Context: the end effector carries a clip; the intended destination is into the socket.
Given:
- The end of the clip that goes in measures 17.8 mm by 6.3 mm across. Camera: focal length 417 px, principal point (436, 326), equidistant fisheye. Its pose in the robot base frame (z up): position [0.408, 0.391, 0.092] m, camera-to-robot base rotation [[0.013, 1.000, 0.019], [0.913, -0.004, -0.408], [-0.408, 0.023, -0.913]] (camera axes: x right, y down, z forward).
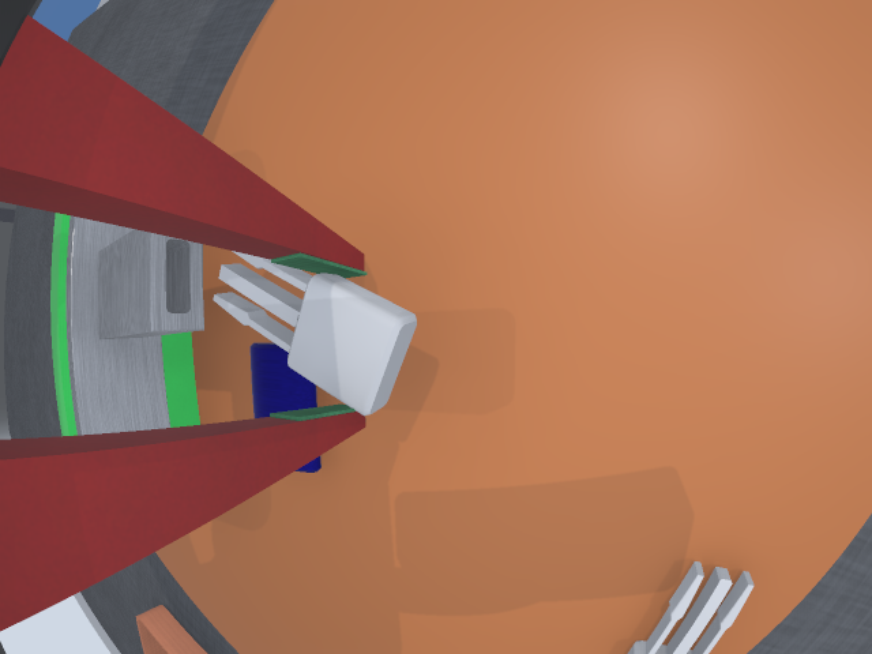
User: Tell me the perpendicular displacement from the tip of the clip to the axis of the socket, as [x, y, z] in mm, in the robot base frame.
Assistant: [-0.2, 0.0, 6.9]

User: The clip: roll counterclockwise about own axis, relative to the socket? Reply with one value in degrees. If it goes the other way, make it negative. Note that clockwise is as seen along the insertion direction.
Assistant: 7

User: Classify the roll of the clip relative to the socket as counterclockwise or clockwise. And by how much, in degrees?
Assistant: Counterclockwise, 7°

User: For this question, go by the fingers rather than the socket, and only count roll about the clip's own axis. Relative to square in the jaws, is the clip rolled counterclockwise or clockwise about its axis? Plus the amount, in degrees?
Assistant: Counterclockwise, 14°

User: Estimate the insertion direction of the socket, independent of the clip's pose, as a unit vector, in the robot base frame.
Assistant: [0.06, -1.00, 0.00]

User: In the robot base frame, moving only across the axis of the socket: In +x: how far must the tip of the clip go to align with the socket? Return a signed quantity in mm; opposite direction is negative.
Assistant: -0.2

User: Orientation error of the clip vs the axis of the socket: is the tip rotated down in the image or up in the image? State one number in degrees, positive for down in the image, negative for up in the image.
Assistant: -30

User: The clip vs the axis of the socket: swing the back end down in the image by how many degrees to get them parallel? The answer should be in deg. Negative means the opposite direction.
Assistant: -30

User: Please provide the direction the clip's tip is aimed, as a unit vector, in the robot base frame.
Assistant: [-0.44, -0.89, 0.08]

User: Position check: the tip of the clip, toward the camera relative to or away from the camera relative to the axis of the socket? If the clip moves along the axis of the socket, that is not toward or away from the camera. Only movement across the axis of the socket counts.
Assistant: Away

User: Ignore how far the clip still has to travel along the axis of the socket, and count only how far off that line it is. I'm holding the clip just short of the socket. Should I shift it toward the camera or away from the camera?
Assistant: I should shift it toward the camera.

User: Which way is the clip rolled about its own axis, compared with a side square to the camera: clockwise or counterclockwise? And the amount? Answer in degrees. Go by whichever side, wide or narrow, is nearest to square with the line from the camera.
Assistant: Counterclockwise, 26°
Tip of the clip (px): (228, 270)
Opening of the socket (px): (178, 275)
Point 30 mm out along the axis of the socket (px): (248, 254)
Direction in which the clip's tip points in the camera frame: [-0.85, -0.44, 0.28]
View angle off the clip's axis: 45°
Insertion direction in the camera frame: [-0.91, 0.07, 0.41]
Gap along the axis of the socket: 13.8 mm
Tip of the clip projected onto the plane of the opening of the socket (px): (199, 278)
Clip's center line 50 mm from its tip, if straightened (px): (402, 229)
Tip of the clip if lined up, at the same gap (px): (206, 267)
